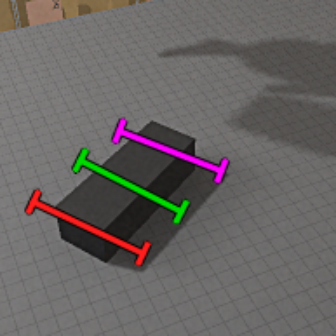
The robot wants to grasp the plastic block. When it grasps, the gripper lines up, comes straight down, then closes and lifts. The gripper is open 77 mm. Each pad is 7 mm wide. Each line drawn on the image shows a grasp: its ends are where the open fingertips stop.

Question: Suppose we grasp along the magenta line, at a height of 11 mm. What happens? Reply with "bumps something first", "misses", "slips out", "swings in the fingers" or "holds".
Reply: holds
